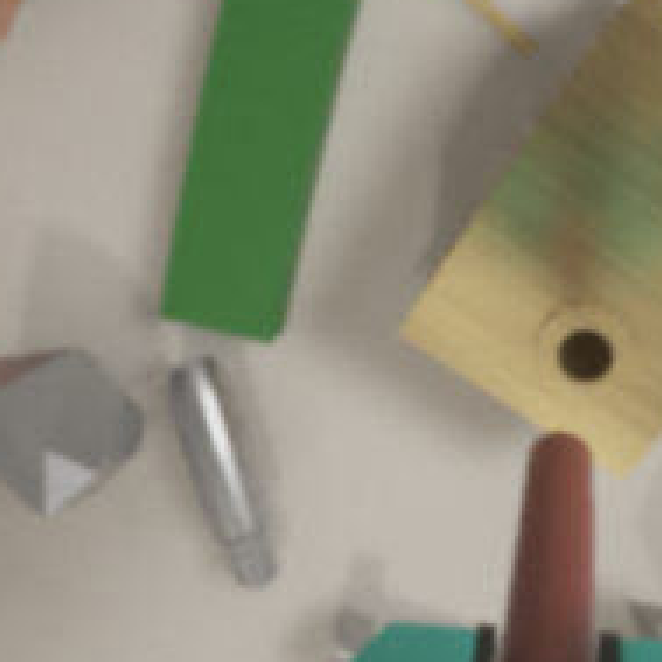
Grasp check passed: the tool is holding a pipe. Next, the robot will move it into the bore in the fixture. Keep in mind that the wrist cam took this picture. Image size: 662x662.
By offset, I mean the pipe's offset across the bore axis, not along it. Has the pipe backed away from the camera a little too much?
Yes

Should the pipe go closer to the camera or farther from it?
Closer

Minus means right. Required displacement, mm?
-3.1 mm
